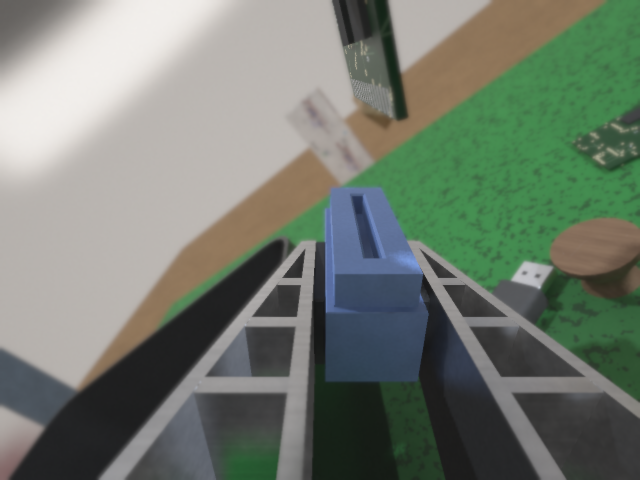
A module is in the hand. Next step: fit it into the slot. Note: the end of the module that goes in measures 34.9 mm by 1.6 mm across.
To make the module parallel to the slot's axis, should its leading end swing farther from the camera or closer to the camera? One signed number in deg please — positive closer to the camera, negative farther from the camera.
5

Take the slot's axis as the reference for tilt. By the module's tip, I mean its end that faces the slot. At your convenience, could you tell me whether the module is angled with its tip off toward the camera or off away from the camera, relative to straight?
Away

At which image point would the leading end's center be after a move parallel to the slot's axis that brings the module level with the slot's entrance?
(366, 240)

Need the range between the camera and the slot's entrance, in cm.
8.1 cm

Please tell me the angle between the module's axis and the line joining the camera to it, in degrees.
81

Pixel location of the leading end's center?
(374, 105)

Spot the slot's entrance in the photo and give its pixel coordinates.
(364, 218)

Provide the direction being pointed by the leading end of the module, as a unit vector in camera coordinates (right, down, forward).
[0.29, 0.84, 0.45]

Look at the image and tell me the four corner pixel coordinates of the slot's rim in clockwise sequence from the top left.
(351, 193), (363, 193), (382, 256), (365, 256)

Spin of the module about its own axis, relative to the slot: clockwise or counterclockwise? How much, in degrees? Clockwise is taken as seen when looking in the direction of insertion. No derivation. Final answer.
4° counterclockwise

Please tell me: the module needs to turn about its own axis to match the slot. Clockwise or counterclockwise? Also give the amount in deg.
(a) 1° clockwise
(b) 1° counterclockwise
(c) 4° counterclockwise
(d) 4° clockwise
d

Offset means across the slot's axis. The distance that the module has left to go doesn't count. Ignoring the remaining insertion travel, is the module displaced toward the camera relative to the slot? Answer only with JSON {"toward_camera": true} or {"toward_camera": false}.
{"toward_camera": true}

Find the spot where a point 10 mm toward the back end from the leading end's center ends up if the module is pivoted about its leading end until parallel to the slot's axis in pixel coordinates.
(378, 37)

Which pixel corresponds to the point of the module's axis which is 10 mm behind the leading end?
(360, 40)

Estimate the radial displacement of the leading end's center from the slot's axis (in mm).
11
